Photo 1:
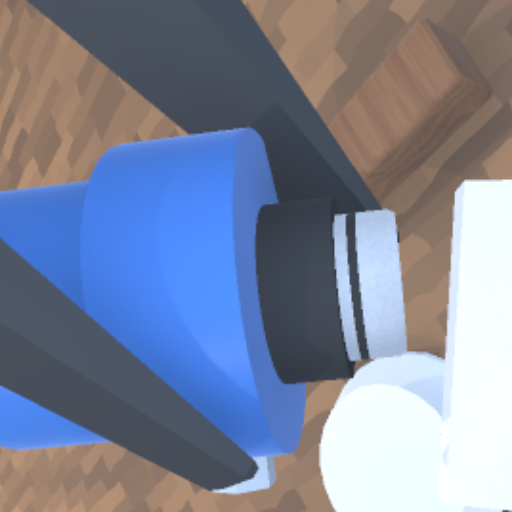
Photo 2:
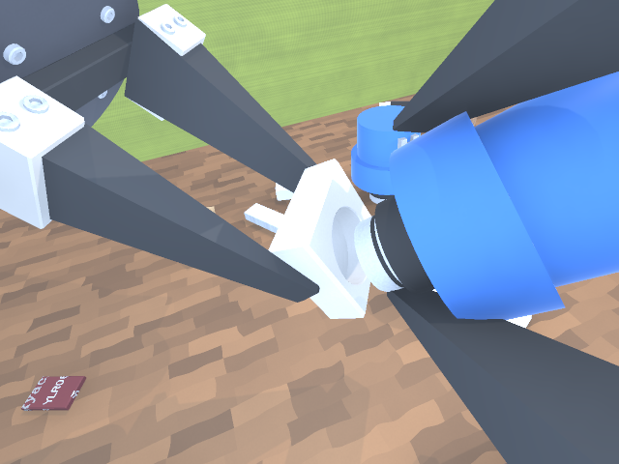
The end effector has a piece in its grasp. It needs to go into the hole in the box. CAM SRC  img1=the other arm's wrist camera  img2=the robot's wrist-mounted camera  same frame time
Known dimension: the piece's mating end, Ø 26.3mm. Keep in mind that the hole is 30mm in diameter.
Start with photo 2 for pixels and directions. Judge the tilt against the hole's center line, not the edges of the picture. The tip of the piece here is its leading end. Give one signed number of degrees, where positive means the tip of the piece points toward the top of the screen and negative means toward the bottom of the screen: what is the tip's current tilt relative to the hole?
-12
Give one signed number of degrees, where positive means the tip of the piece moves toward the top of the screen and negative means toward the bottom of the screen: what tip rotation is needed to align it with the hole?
12
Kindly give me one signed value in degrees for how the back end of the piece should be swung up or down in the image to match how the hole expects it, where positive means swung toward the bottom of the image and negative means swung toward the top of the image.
+12°
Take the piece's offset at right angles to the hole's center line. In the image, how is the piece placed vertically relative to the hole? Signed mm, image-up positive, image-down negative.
-5 mm
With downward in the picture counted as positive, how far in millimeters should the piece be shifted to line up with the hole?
-5 mm
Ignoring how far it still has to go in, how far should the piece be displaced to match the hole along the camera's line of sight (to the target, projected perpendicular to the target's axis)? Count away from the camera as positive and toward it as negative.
+6 mm
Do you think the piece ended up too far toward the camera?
Yes
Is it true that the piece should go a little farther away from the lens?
Yes
